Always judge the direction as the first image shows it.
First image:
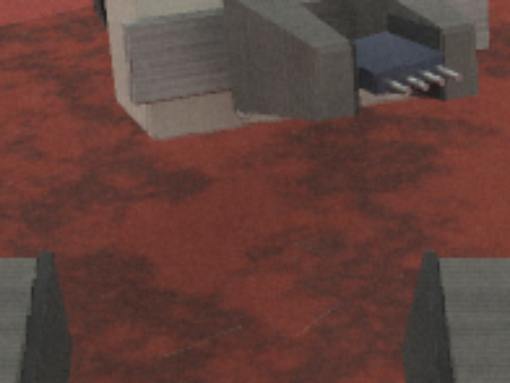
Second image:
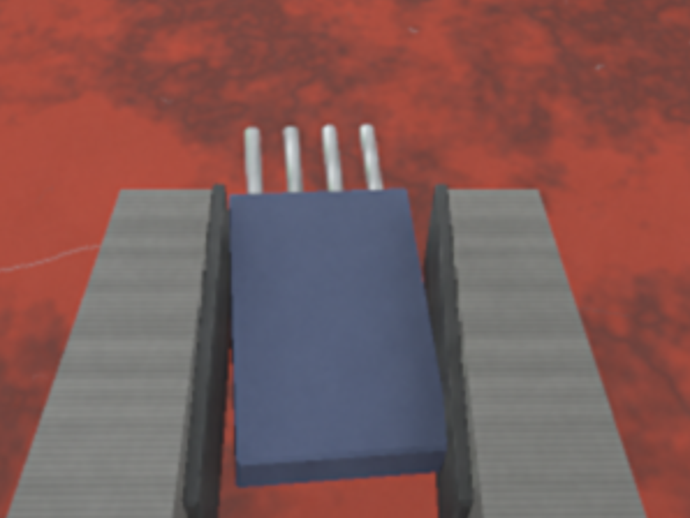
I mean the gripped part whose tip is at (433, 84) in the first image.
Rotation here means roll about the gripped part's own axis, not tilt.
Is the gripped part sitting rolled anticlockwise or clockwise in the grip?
anticlockwise
